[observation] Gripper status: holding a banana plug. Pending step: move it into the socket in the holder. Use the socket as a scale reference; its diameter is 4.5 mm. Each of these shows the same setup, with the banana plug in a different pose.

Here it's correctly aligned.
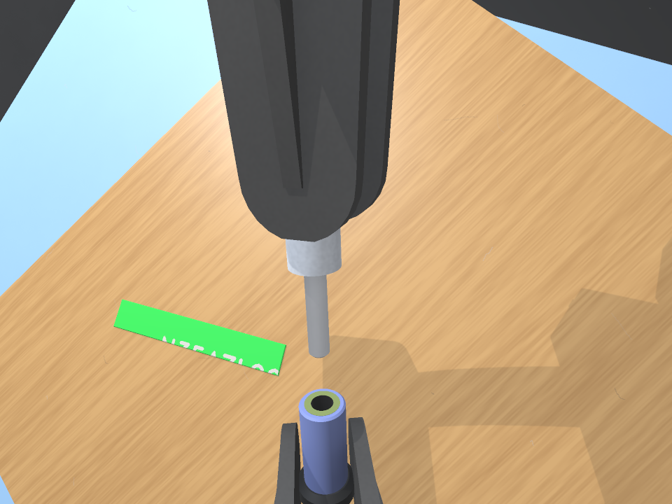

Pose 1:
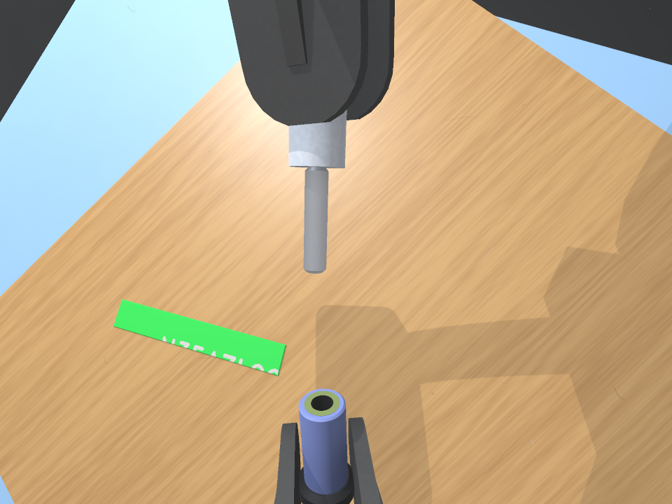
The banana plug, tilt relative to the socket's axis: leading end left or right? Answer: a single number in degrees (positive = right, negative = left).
-4

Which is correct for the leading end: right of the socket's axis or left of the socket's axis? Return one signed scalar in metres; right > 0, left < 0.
0.000

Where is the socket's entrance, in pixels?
[322, 403]

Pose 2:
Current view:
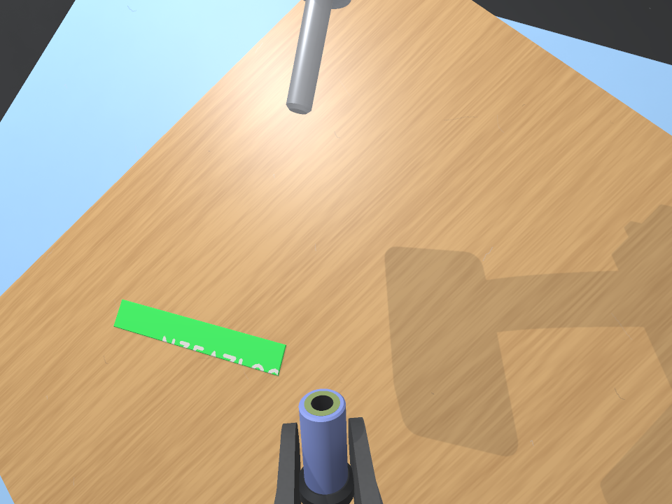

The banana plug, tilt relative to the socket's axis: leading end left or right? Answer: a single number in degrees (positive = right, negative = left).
-15

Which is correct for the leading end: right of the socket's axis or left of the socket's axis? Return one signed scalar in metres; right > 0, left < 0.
-0.001

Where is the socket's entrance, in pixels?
[322, 403]

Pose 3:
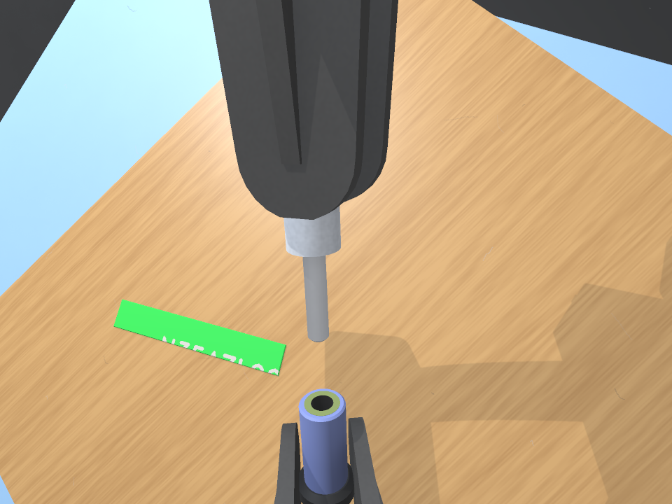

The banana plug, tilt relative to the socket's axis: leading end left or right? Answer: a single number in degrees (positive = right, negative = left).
0

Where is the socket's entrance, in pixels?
[322, 403]

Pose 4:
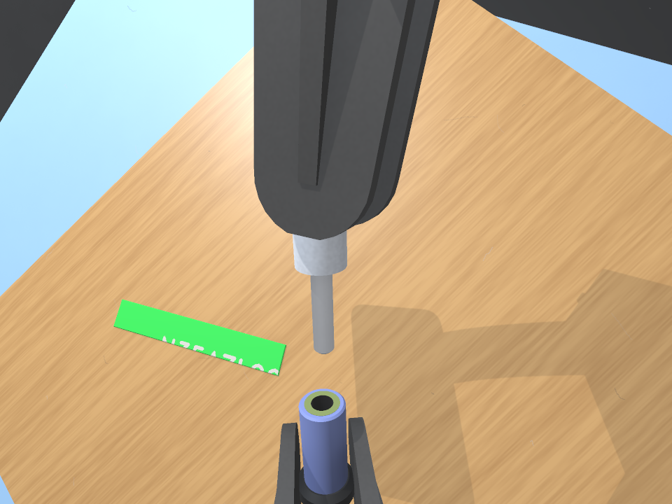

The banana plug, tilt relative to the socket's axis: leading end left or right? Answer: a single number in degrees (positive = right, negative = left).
-1

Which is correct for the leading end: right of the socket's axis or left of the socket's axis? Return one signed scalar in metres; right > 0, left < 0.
0.001

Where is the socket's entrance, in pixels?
[322, 403]

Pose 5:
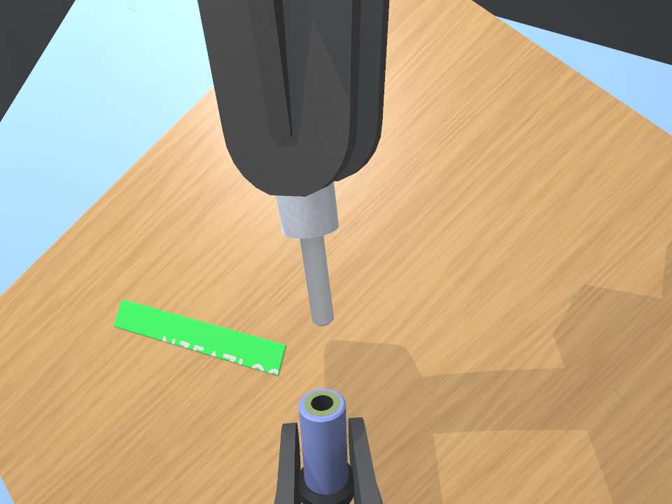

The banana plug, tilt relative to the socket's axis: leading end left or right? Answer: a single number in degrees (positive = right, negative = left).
4

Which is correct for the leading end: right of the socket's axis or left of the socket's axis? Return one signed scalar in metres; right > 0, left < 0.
0.001

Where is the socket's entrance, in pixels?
[322, 403]

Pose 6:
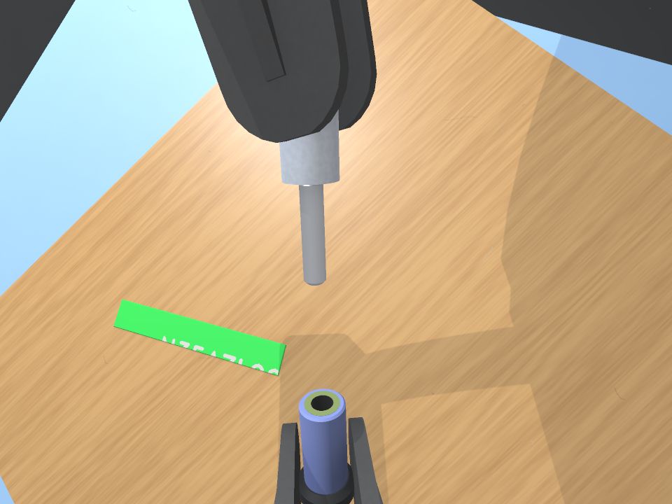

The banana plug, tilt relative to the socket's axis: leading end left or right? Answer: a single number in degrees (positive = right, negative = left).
-1

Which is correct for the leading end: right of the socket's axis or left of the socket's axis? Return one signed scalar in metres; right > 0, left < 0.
0.000

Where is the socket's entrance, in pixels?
[322, 403]

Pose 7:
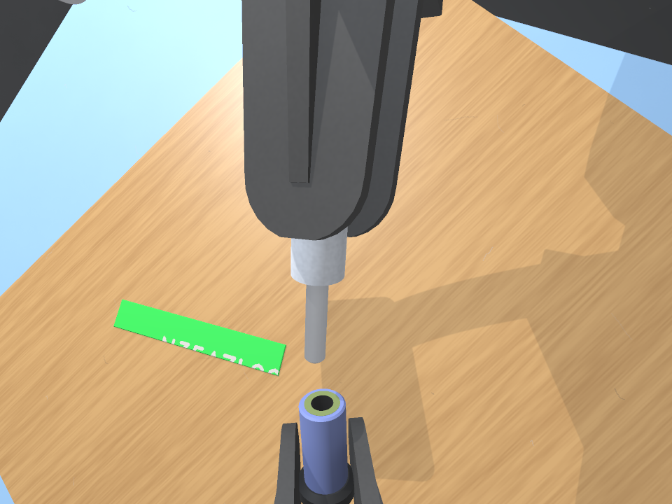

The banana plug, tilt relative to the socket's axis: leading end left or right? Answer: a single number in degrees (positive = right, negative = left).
-5

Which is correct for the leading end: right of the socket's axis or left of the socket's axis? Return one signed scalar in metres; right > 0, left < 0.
-0.001

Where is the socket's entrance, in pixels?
[322, 403]
